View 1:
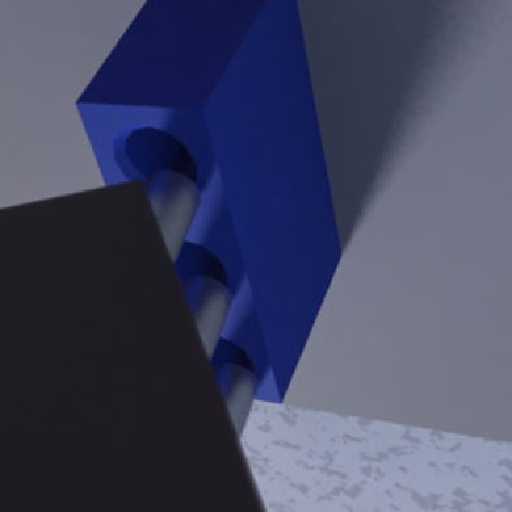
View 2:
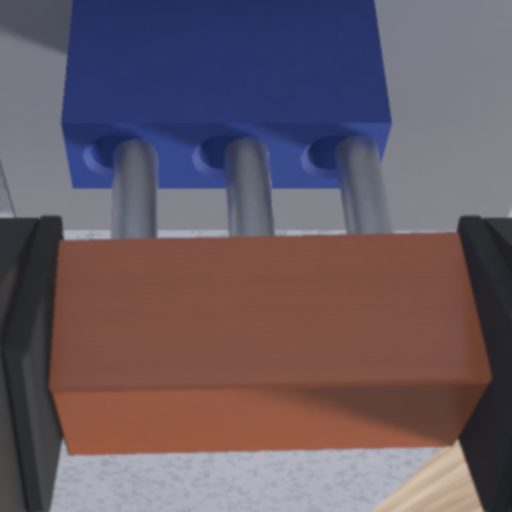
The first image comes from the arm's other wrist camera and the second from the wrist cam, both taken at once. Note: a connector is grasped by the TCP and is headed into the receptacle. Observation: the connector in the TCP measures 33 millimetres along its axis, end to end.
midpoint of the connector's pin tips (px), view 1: [206, 294]
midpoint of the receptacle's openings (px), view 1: [189, 269]
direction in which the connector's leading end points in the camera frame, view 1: [0.31, -0.75, 0.59]
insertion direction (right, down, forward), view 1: [0.36, -0.73, 0.59]
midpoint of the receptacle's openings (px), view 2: [224, 157]
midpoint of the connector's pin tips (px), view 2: [246, 153]
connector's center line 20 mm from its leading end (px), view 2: [257, 305]
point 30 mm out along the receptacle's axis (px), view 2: [230, 404]
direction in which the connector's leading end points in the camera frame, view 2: [-0.02, -0.85, 0.53]
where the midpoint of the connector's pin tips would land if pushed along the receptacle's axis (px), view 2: [245, 149]
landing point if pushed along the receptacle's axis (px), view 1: [209, 289]

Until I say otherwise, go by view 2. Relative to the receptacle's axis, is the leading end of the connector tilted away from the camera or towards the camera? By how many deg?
3° away

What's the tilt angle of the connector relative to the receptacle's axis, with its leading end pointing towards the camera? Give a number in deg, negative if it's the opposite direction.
-3

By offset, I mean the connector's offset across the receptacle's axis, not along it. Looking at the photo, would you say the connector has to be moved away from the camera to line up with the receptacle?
Yes

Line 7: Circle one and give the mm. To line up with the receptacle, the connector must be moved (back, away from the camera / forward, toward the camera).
Back, away from the camera, 1.2 mm

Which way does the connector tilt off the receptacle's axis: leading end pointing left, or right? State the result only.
left

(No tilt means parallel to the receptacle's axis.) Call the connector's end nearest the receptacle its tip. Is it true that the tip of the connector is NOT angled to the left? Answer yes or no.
no
